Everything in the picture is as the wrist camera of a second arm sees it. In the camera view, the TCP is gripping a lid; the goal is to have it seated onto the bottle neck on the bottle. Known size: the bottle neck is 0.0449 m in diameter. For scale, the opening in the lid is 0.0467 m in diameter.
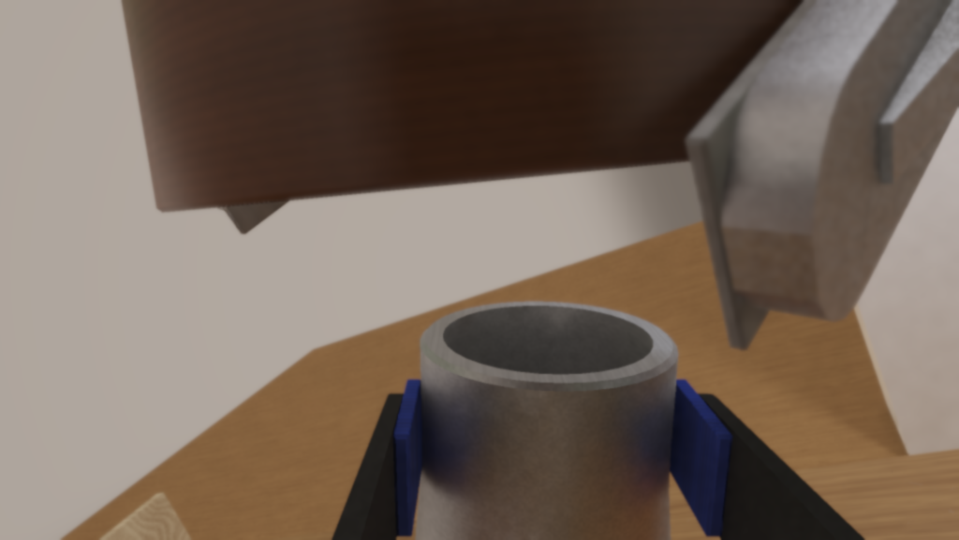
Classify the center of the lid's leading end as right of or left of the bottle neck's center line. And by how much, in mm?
Left, 6.2 mm

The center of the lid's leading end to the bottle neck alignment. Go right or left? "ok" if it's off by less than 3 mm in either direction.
Right

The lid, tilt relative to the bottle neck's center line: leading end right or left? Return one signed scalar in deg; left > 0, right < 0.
-6

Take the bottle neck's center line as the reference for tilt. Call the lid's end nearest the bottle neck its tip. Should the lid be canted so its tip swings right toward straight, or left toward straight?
Left

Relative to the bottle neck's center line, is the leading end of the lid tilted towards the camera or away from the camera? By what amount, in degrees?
Towards, 4°

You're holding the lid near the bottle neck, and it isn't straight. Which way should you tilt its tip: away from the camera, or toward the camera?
away

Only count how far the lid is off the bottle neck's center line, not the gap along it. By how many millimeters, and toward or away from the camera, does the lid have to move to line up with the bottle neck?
52.5 mm away from the camera.

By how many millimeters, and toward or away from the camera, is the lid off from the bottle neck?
52.5 mm toward the camera.

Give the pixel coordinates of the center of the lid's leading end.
(494, 180)

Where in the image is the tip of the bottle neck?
(546, 334)

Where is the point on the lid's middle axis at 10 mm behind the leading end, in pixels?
(483, 56)

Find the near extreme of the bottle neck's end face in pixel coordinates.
(549, 382)

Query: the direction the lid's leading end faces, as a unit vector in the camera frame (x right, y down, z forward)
[0.10, 0.99, 0.14]

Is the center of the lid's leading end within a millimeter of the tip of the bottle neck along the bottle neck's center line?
No

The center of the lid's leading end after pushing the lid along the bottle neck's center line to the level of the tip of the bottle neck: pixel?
(491, 510)
